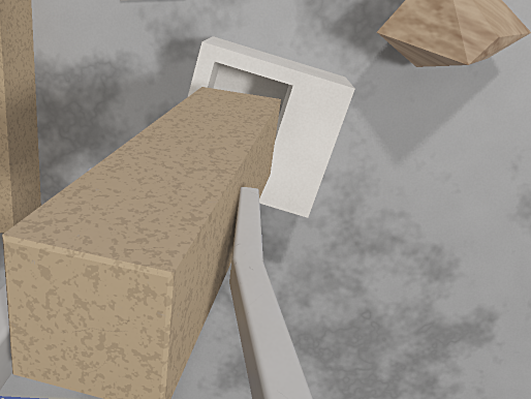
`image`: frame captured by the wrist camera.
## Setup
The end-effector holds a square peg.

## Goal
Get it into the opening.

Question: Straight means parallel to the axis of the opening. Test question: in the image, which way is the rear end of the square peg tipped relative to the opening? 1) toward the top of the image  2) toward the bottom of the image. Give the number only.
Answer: 2
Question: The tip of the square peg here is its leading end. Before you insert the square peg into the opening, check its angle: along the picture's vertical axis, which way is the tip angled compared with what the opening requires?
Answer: Up
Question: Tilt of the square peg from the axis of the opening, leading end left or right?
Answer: right
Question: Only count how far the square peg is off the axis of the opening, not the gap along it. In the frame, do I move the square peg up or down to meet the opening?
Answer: up
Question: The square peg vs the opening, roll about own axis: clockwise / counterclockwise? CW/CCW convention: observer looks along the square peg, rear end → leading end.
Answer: counterclockwise
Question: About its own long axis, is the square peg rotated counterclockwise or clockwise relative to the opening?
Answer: counterclockwise
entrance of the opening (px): (242, 112)
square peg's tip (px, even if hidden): (237, 130)
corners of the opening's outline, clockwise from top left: (214, 61), (293, 85), (268, 160), (193, 137)
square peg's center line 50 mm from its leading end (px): (193, 188)
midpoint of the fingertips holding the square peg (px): (173, 193)
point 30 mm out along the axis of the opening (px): (235, 131)
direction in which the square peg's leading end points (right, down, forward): [0.21, -0.35, 0.91]
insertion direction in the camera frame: [0.08, -0.30, 0.95]
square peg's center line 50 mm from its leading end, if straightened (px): (219, 179)
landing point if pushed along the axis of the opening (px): (242, 117)
